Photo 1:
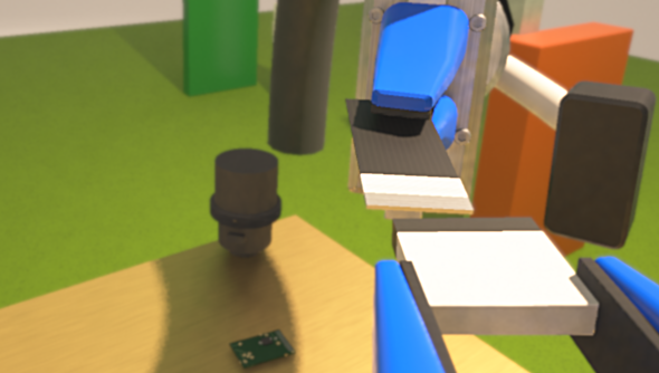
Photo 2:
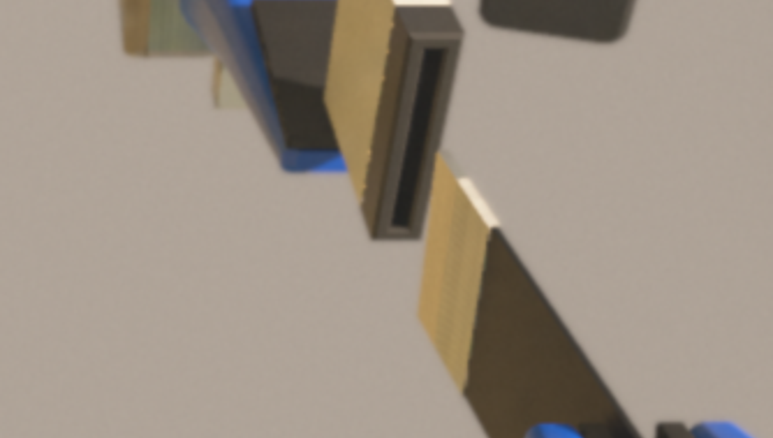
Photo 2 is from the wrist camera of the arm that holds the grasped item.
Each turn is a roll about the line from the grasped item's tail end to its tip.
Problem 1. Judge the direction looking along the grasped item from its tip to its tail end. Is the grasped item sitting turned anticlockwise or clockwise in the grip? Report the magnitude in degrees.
0°
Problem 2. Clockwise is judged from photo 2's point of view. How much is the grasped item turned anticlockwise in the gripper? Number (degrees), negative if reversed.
0
